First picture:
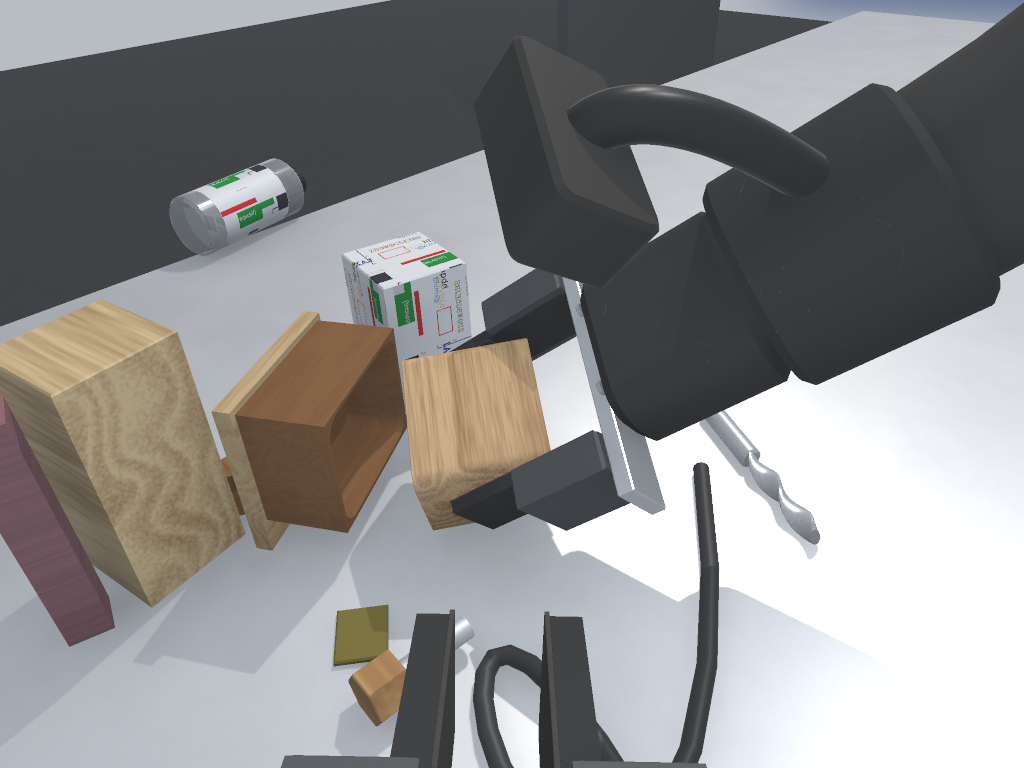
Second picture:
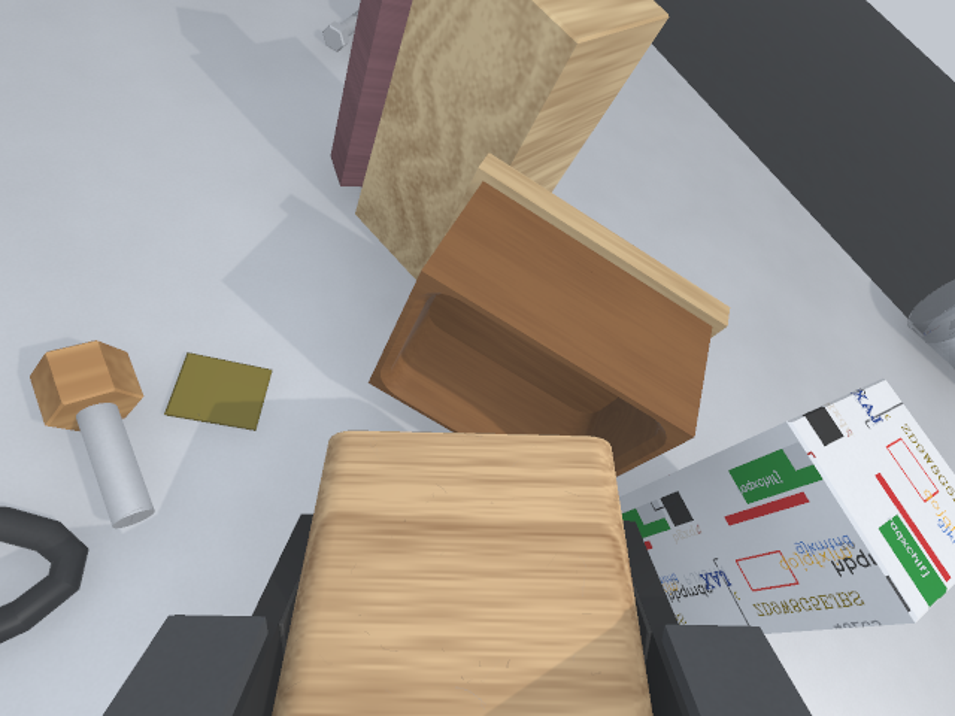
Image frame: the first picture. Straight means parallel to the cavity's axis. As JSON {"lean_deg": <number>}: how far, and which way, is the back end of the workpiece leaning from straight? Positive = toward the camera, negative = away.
{"lean_deg": -11}

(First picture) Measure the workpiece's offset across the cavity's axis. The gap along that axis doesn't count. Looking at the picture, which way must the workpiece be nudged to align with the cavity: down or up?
Up

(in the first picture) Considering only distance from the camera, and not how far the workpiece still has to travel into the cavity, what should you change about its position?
Move it closer to the camera

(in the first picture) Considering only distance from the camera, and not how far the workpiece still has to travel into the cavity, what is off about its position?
It is too far from the camera

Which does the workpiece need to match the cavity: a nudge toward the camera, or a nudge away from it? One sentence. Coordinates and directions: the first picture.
It needs a nudge toward the camera.

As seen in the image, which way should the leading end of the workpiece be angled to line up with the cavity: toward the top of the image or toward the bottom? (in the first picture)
top

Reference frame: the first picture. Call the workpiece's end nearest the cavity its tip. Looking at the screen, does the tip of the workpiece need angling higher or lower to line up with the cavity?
Higher
